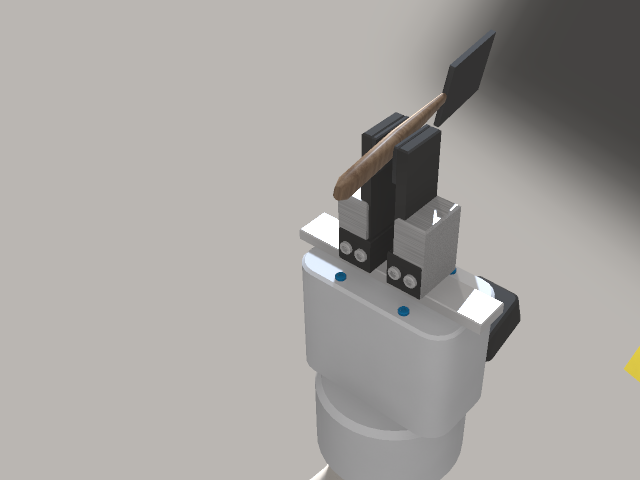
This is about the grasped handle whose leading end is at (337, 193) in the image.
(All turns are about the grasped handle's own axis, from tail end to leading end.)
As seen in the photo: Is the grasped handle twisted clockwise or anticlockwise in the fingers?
clockwise
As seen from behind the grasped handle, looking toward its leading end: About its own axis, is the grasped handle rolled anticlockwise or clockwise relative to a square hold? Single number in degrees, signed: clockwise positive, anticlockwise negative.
-10.4
